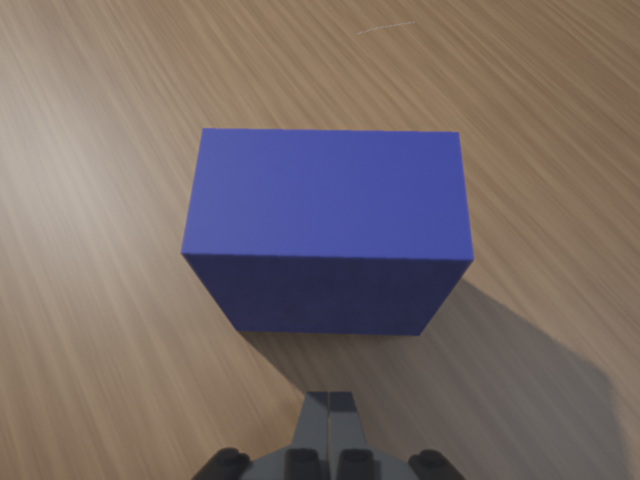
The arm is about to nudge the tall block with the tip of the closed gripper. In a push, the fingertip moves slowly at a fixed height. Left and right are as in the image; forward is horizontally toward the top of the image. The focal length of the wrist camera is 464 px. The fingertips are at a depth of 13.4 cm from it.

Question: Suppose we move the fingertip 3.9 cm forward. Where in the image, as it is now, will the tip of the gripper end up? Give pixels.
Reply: [328, 297]

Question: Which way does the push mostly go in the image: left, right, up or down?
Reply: up

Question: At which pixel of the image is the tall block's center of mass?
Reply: [328, 248]

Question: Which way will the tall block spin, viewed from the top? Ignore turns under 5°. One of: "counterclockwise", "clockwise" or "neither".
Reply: neither
